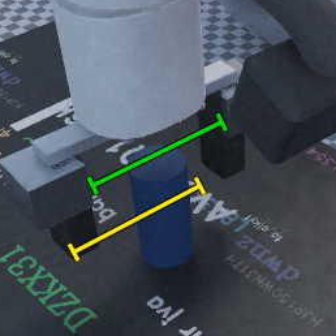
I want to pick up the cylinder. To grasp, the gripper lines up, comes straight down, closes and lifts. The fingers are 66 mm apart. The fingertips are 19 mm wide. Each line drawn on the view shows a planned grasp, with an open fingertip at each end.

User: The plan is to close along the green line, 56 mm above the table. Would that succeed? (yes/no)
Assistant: no
